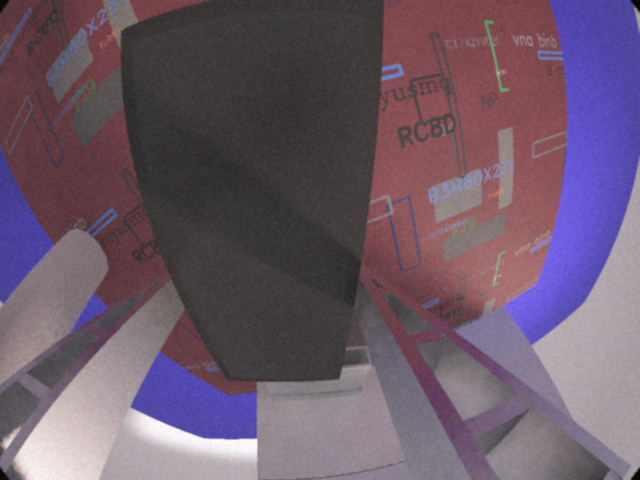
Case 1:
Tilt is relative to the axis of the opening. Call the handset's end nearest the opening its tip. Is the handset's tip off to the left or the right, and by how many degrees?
The right, 4°
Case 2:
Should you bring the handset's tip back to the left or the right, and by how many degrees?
The left, 4°
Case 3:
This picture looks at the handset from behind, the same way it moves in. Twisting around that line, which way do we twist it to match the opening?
Counterclockwise.
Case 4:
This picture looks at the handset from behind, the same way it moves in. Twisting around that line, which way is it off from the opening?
Clockwise.
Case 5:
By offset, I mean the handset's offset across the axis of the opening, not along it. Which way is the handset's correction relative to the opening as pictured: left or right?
Right
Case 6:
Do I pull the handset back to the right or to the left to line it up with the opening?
right
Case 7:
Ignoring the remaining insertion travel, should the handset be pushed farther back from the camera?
Yes.
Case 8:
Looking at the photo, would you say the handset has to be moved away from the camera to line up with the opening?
Yes
